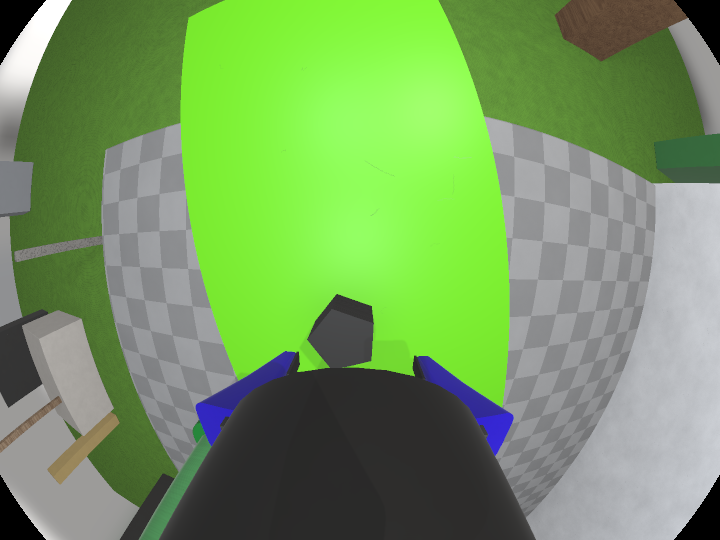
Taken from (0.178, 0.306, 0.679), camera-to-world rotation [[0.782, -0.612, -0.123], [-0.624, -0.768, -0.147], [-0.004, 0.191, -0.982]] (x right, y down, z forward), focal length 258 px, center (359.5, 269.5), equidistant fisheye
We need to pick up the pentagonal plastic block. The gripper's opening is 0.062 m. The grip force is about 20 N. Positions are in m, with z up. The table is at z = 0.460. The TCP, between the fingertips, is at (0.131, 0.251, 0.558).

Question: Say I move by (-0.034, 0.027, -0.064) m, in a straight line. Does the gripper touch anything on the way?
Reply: Yes

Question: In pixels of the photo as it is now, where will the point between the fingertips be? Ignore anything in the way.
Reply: (302, 317)
